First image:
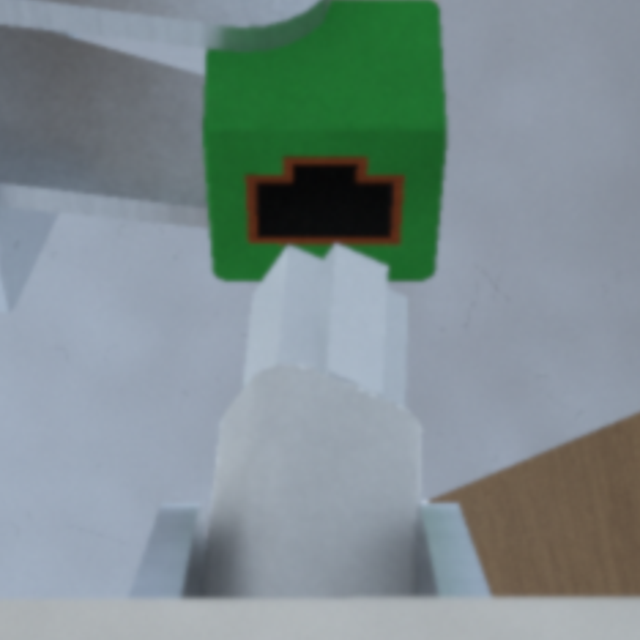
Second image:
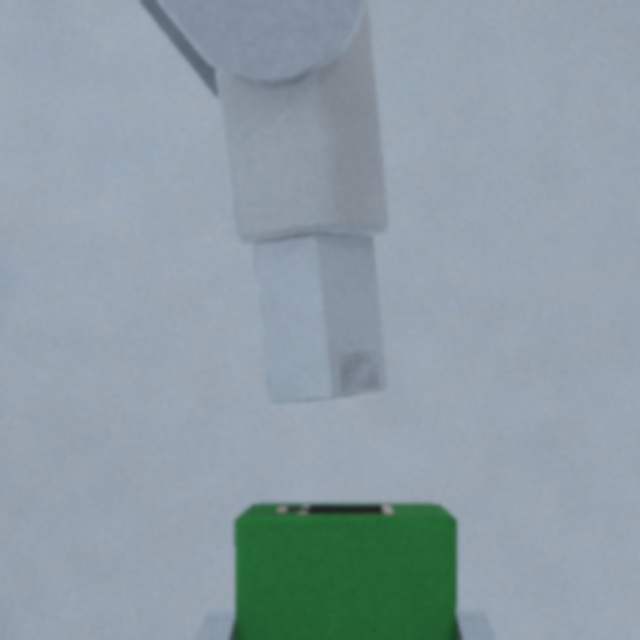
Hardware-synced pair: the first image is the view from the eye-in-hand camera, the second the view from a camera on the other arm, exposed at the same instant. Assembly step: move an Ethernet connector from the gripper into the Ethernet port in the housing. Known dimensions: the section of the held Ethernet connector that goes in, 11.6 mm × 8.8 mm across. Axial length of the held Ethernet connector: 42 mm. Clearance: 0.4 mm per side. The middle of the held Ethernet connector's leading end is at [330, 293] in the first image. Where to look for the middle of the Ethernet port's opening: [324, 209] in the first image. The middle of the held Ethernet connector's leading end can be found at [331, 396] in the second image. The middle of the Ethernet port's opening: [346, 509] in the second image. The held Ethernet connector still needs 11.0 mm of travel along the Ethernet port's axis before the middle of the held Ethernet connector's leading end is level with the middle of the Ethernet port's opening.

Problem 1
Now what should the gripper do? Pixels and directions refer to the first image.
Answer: Swing the Ethernet connector's rear end 3.3° right and 5.9° away from the camera, pivoting on its tip. Twist it 28.0° counterclockwise, as seen from its rear end. Move the Ethernet connector 1.4 mm away from the camera. Then guide it straight in.
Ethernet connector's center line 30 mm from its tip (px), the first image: [311, 572]
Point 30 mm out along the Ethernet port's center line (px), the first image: [326, 487]
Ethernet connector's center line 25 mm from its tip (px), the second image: [303, 128]
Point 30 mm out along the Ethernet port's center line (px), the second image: [346, 194]
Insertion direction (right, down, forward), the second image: [0.00, 0.99, 0.14]
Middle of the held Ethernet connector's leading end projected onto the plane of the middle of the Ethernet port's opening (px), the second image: [331, 509]
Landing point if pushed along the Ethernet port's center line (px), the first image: [329, 198]
